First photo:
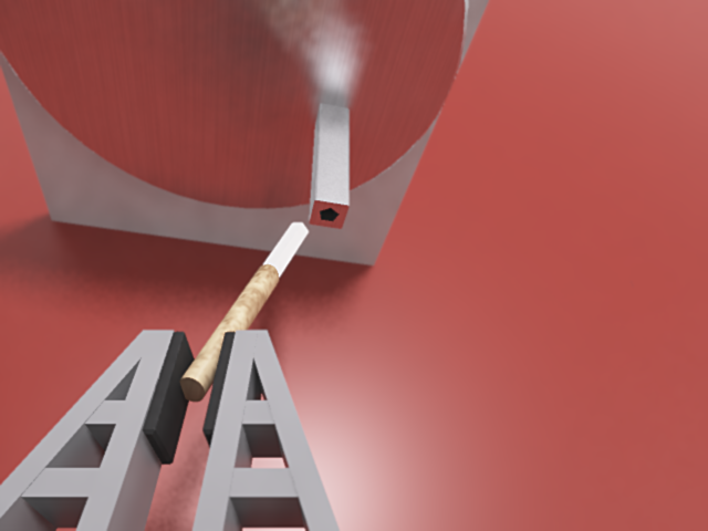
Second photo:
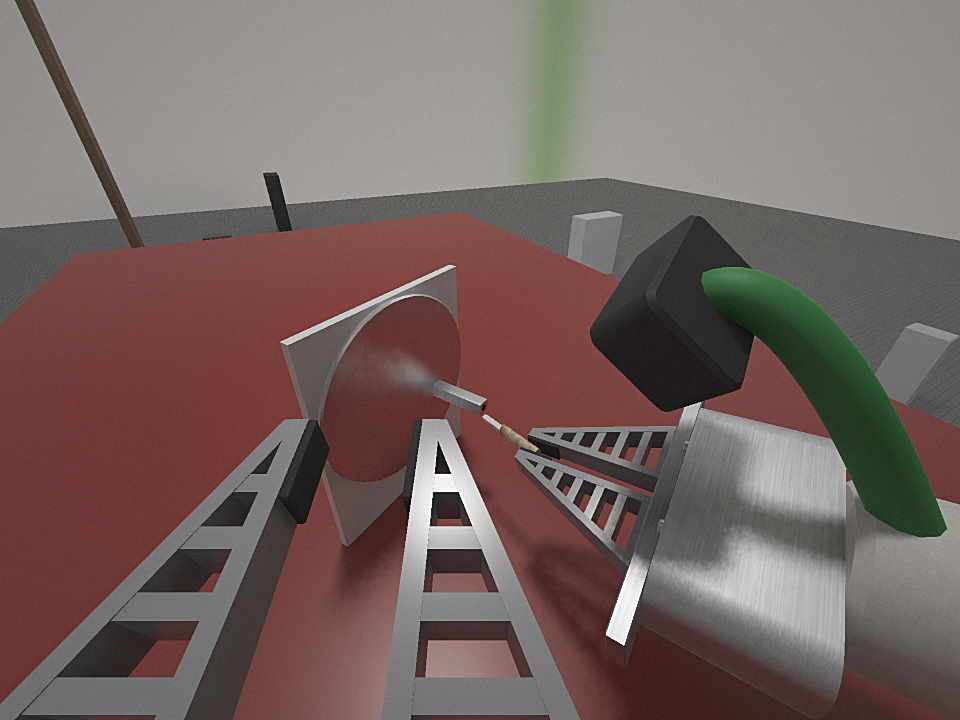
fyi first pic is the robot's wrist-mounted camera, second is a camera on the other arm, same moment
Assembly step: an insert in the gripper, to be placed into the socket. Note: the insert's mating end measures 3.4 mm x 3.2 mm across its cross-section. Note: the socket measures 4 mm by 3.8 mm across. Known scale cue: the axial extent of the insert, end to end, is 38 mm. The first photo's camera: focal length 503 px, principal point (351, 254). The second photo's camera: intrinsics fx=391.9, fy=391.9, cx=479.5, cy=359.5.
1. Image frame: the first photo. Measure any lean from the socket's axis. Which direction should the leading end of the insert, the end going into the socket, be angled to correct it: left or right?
left
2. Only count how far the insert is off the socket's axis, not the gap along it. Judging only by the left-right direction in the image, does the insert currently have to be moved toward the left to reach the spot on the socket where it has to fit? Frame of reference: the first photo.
No
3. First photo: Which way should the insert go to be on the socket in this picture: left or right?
right
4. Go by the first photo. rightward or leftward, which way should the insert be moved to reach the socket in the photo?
rightward
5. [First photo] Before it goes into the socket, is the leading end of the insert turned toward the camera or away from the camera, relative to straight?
away
